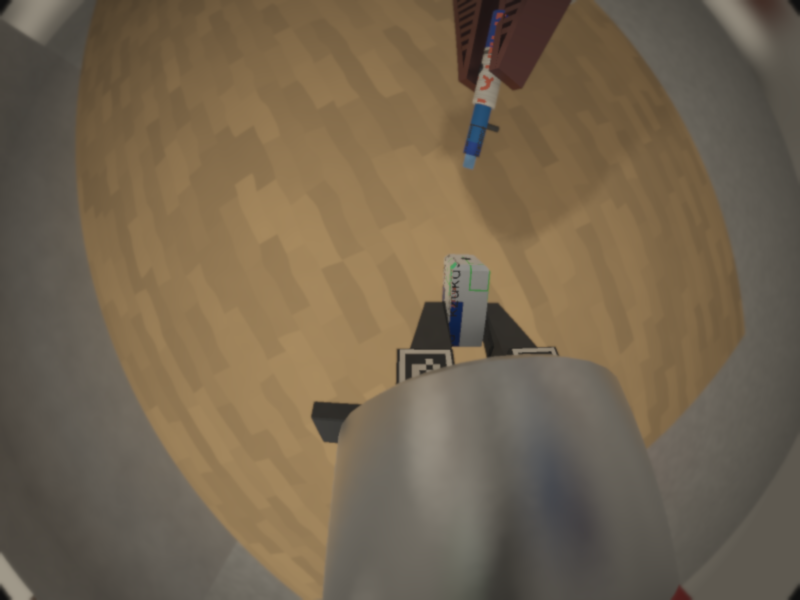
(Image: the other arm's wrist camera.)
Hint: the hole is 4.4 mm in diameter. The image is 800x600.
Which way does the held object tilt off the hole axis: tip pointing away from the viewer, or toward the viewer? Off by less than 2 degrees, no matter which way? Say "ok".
away

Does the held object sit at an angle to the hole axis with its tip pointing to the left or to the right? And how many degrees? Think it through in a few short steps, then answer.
Tip at (467, 167)
30 mm back along its center line: (486, 94)
If it were straight, that would be at (468, 94)
The difference has a component of 17.7 px to the right
At about 2.66 px/mm, that's 17.7 / 2.66 = 6.7 mm
Its rear end leans asin(6.7 / 30) = 13° that way, so its tip points to the left
Final answer: left, 13 degrees

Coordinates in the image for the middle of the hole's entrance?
(466, 258)

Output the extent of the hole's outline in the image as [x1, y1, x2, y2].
[460, 257, 471, 259]

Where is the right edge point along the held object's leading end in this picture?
(473, 169)

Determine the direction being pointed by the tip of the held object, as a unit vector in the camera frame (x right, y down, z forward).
[-0.20, 0.85, 0.50]

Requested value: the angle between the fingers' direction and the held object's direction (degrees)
20 degrees

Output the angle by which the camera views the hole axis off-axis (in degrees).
79 degrees

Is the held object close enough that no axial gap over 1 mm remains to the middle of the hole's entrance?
no

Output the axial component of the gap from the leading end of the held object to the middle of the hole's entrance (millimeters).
35.2 mm

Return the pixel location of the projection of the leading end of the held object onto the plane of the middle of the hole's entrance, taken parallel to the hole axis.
(463, 258)
